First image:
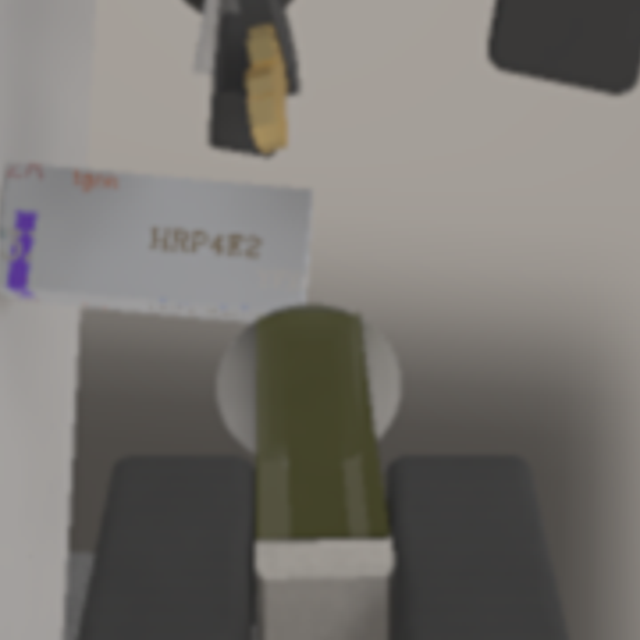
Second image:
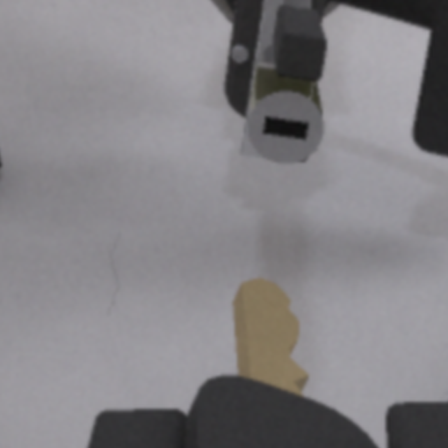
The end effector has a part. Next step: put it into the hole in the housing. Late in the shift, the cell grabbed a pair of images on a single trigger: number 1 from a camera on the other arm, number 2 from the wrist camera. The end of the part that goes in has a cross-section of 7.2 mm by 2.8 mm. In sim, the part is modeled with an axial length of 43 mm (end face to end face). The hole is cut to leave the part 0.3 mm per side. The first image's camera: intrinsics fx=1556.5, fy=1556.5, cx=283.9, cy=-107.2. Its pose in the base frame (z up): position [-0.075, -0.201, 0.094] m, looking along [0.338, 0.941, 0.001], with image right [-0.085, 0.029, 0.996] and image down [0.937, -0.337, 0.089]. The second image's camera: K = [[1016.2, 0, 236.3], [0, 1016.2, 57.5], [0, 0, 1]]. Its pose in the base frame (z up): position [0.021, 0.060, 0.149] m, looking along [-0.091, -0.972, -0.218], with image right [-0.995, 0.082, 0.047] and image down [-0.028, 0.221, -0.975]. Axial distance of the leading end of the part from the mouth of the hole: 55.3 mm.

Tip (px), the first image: x=267, y=134
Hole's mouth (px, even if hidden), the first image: x=308, y=387
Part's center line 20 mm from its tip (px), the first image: x=266, y=58
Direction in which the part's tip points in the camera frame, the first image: [0.02, 0.30, -0.95]
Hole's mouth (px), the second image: x=285, y=128
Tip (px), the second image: x=263, y=290
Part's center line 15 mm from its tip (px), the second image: x=272, y=357
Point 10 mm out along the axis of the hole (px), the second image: x=287, y=147
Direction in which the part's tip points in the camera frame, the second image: [-0.04, -0.26, 0.96]
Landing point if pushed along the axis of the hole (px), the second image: x=263, y=138
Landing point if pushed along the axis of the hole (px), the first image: x=274, y=431
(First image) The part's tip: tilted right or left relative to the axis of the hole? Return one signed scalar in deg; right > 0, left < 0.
0
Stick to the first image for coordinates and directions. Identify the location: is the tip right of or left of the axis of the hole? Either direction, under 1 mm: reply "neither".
Left
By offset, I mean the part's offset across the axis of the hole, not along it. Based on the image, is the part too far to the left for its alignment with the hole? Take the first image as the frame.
Yes
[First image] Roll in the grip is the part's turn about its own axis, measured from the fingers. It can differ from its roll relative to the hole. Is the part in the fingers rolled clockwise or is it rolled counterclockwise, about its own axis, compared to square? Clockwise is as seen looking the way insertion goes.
Clockwise
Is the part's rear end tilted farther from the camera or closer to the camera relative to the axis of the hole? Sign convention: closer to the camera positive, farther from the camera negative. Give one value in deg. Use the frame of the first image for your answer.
4
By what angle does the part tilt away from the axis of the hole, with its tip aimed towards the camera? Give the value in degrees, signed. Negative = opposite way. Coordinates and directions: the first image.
-4
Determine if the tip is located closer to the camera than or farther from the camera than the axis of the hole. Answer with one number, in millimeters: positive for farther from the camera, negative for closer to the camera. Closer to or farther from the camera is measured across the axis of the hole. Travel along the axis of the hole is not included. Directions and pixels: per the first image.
3.4
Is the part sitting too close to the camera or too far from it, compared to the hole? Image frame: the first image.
Too far
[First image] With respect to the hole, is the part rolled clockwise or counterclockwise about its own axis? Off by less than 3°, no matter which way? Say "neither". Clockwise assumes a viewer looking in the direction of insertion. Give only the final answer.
Clockwise
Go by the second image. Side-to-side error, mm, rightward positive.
-3.9 mm
